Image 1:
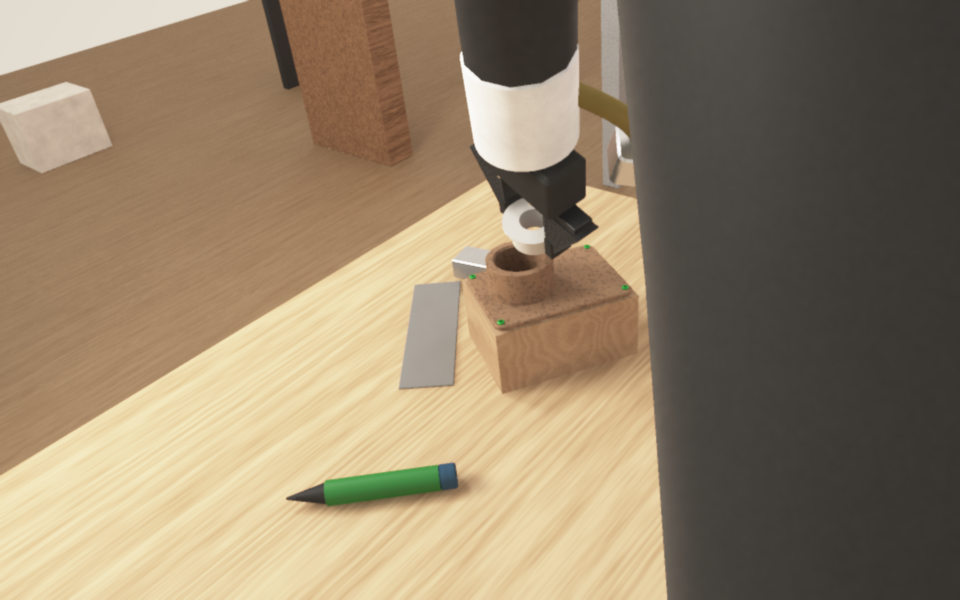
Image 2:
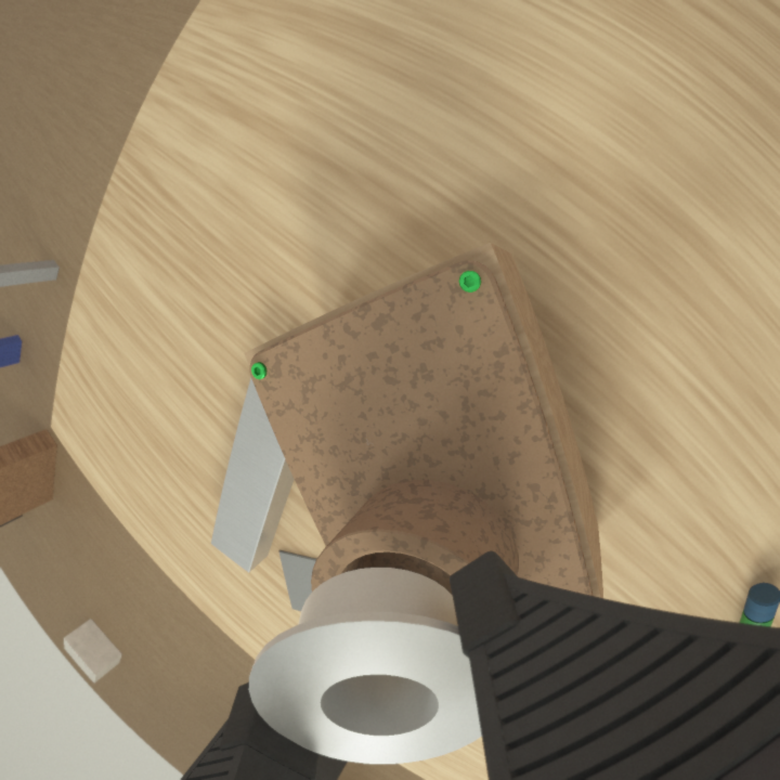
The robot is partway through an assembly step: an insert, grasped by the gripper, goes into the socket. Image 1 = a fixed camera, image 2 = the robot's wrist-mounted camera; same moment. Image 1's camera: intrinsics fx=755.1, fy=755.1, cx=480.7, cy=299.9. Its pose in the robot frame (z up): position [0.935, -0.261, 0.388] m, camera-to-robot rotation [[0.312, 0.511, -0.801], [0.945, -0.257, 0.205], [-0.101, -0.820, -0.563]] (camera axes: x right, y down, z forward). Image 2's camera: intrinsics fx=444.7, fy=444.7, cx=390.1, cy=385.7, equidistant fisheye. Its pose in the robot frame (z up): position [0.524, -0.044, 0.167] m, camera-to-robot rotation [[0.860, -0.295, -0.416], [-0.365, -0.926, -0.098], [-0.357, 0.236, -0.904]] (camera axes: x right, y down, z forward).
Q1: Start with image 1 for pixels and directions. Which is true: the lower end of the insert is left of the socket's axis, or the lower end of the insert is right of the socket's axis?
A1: Right
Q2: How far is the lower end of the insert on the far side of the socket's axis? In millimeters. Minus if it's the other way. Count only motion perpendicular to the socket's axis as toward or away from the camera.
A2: -2.8
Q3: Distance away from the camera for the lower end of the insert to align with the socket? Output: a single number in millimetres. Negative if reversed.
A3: 2.8
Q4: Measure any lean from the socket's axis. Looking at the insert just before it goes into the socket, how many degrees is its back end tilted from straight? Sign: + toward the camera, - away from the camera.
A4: +21°
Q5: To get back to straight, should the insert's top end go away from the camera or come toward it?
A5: Away
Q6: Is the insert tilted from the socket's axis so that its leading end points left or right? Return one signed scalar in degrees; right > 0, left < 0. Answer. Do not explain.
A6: 1
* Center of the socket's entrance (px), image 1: (518, 257)
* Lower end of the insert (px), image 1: (534, 237)
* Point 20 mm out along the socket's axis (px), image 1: (517, 234)
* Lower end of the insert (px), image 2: (381, 629)
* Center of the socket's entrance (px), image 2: (401, 615)
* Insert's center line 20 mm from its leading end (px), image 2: (379, 706)
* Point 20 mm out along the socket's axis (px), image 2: (370, 671)
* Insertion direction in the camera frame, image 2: [0.36, -0.24, 0.90]
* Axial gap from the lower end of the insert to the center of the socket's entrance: 17.8 mm
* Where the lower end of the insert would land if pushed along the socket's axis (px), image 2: (409, 579)
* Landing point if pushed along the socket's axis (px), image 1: (535, 257)
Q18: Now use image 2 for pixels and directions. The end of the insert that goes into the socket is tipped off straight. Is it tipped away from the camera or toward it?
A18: away
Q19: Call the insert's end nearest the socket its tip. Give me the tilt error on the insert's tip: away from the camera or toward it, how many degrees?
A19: Away from the camera, 8°
